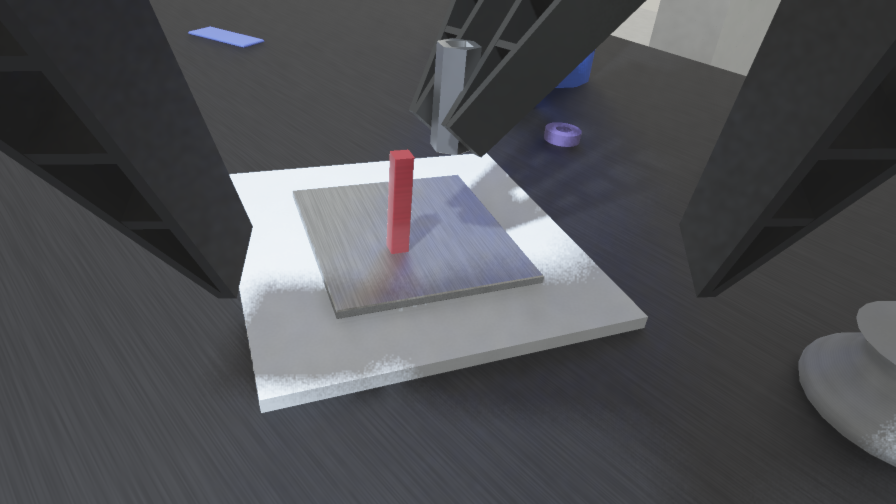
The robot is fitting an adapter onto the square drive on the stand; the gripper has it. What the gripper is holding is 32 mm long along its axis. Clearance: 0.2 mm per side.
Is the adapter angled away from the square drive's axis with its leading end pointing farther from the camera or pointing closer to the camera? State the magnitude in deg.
closer, 1°

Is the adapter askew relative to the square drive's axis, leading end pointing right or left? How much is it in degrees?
0°

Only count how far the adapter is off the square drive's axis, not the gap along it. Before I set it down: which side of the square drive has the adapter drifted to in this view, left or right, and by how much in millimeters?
Right, 15 millimeters

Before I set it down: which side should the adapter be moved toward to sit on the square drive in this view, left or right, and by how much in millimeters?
Left, 15 millimeters

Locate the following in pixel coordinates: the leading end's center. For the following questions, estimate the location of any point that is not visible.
[450, 147]

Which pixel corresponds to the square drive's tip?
[402, 154]

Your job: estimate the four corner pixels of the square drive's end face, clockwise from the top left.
[389, 151], [408, 149], [414, 157], [395, 159]

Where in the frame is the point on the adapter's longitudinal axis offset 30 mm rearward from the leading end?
[458, 51]

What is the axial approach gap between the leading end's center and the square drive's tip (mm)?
3 mm

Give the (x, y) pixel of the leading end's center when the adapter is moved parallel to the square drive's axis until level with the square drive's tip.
[449, 155]
